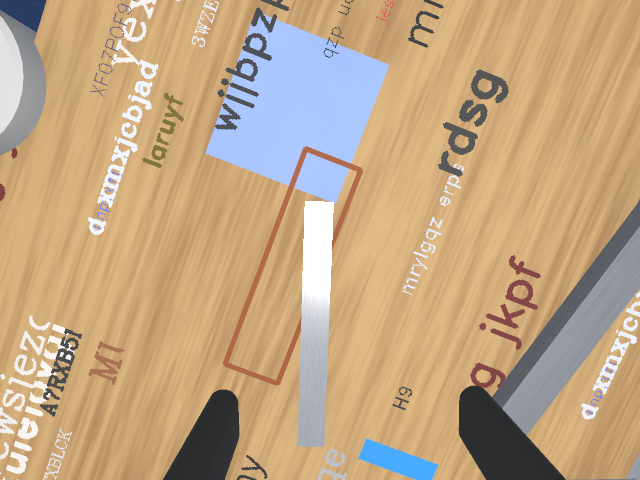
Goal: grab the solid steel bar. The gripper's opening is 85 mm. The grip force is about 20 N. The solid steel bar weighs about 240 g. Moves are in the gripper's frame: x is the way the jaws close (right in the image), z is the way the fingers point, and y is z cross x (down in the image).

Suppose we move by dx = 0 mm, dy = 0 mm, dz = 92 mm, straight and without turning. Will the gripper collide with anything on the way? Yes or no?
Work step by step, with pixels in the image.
Path of the gripper's tip: [348, 414] to [337, 334]
Height above the table: 87 mm to -6 mm
After 88 mm, a finger hits the table at [421, 323].
Answer: Yes

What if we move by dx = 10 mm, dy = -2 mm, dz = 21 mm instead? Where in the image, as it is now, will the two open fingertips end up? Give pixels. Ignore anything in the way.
[272, 384] and [463, 381]

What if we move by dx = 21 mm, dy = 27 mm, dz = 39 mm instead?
[299, 423] and [469, 421]
